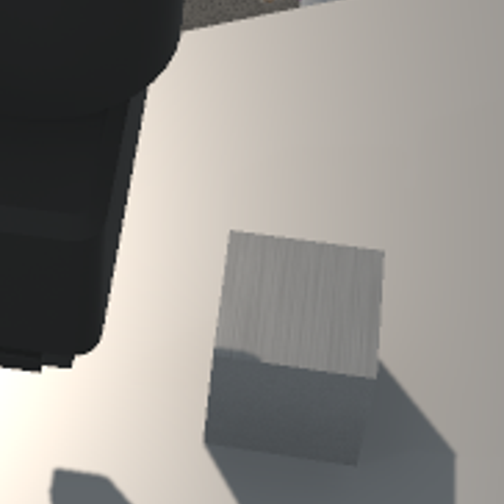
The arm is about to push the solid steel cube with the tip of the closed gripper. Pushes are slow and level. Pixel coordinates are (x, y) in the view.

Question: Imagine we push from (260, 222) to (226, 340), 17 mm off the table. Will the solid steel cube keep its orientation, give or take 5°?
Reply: No.
